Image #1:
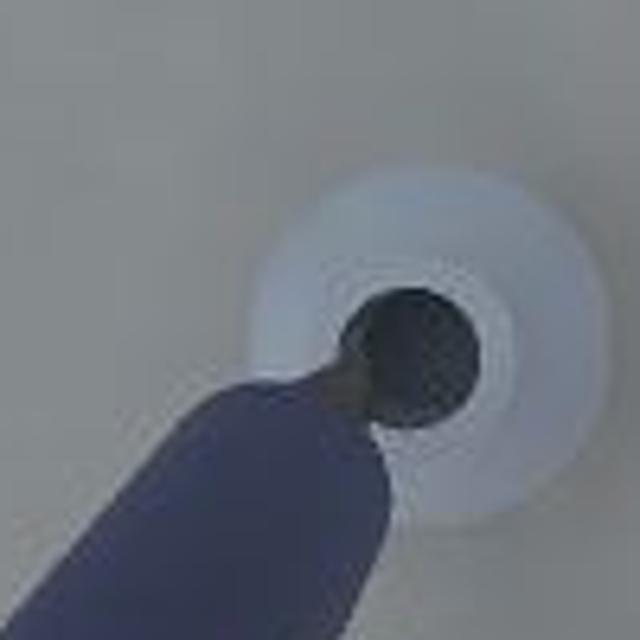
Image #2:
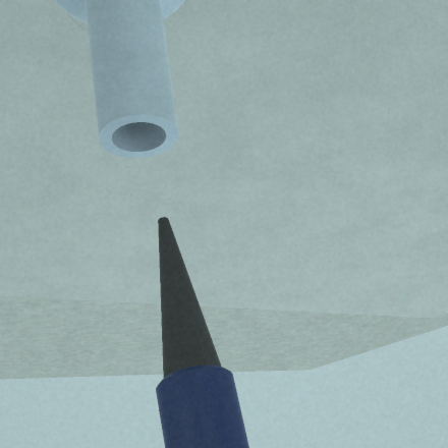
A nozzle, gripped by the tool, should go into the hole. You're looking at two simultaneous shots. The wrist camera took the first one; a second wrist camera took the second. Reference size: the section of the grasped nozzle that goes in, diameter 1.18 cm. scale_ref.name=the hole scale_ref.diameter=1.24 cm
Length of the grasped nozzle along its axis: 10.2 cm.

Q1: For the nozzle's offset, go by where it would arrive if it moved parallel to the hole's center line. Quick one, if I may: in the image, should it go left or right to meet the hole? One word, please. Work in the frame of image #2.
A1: left

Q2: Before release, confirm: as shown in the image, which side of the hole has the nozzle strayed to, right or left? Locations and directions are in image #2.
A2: Right

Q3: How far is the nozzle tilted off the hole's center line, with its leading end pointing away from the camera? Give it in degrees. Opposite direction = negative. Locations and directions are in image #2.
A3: 11

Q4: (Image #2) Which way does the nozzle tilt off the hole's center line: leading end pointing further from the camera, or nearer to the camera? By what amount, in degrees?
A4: Further, 11°

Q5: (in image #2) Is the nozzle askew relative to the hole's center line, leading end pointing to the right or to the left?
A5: Left

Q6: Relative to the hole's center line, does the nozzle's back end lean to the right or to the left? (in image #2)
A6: Right
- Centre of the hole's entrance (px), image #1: (408, 359)
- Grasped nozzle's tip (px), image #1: (356, 366)
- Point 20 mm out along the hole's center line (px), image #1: (396, 366)
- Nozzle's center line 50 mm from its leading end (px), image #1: (239, 550)
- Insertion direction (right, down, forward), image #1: [0.16, -0.12, 0.98]
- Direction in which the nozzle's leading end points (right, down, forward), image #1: [0.23, -0.30, 0.93]
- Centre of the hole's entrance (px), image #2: (139, 137)
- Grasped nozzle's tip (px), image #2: (163, 220)
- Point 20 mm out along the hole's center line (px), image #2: (148, 217)
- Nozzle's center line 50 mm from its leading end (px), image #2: (205, 440)
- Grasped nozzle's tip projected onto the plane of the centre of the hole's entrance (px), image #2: (152, 135)
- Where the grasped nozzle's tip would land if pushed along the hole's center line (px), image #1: (372, 358)

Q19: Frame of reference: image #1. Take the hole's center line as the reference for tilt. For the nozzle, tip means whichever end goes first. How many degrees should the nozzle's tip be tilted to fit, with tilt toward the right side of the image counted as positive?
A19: -4°
